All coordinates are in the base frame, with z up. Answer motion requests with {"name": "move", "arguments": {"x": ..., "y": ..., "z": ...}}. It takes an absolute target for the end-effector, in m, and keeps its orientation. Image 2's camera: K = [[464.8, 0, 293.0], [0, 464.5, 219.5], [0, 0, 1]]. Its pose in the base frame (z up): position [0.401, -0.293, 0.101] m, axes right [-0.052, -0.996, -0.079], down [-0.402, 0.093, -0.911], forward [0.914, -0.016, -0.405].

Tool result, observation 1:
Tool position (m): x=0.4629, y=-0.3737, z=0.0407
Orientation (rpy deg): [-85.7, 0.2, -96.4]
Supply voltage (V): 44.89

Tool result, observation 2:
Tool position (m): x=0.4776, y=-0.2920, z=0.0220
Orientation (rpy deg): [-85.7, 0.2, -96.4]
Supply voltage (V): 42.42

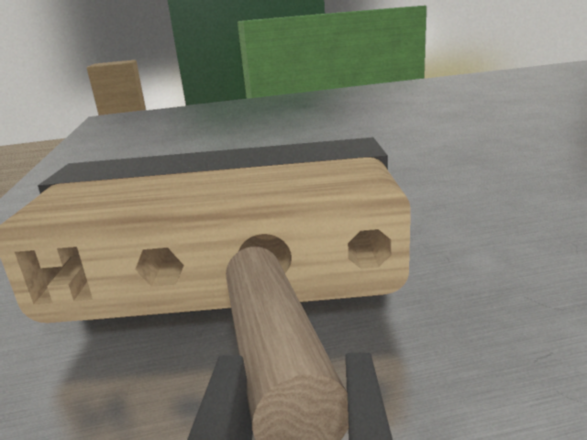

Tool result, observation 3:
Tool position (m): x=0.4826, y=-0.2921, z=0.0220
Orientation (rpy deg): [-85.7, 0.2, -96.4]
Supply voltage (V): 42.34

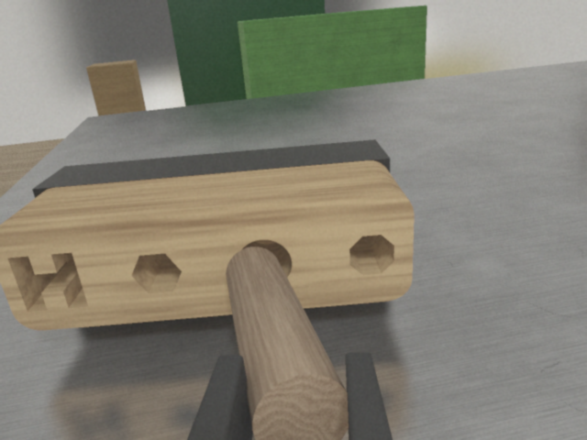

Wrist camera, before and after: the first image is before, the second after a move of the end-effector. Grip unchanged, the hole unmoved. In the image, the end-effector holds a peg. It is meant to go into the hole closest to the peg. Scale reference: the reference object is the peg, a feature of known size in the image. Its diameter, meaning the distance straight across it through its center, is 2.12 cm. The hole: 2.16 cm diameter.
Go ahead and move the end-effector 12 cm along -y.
{"name": "move", "arguments": {"x": 0.4826, "y": -0.4121, "z": 0.0220}}
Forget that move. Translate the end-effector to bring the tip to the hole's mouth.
{"name": "move", "arguments": {"x": 0.4851, "y": -0.2964, "z": 0.0239}}
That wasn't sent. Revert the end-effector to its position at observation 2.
{"name": "move", "arguments": {"x": 0.4776, "y": -0.2920, "z": 0.0220}}
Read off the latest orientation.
[-85.7, 0.2, -96.4]
